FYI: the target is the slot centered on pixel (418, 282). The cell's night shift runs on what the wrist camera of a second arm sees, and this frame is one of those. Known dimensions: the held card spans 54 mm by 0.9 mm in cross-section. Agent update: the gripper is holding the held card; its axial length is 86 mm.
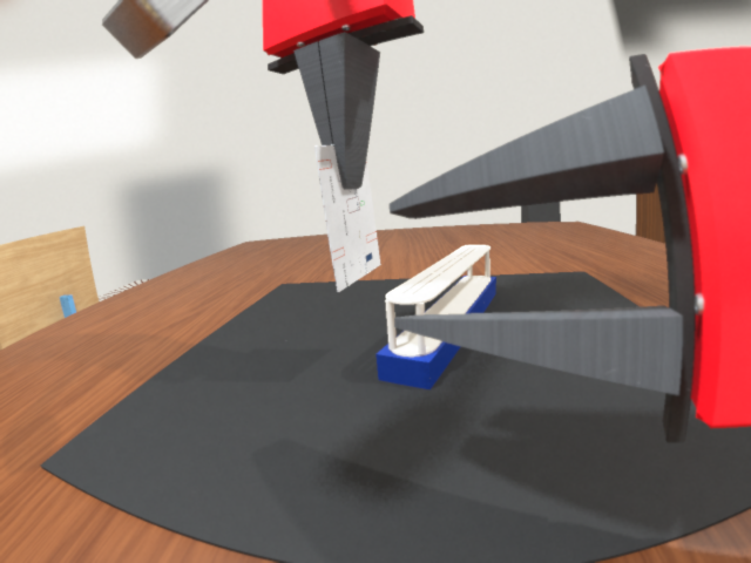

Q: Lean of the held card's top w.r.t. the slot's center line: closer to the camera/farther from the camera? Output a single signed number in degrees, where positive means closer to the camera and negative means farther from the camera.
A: 5

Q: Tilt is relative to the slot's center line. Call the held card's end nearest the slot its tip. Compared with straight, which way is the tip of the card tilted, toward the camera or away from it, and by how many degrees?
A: Away from the camera, 5°

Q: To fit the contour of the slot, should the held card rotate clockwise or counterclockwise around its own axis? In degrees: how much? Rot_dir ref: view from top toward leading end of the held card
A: 0°

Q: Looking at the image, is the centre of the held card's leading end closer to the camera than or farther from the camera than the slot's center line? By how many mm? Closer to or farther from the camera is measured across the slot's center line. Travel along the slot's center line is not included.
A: Hard to tell from this view: probably between 20.0 mm closer and 6.0 mm closer. I'd look again from closer, or from another side.
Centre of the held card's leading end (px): (360, 277)
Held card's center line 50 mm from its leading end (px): (349, 201)
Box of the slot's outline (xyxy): [400, 273, 433, 293]
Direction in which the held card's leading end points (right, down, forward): [0.13, 0.94, 0.32]
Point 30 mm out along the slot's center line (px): (416, 240)
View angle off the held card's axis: 72°
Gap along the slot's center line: 10.1 mm
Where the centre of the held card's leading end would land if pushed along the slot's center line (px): (362, 292)
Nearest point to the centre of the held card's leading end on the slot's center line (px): (417, 268)
